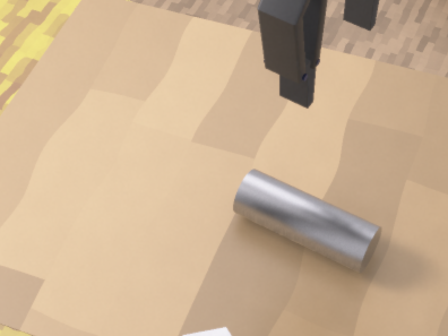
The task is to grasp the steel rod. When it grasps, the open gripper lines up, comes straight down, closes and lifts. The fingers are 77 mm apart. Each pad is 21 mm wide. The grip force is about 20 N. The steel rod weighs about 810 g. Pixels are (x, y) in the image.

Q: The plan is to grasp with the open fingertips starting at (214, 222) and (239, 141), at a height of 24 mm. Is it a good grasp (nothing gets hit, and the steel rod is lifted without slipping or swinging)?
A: No
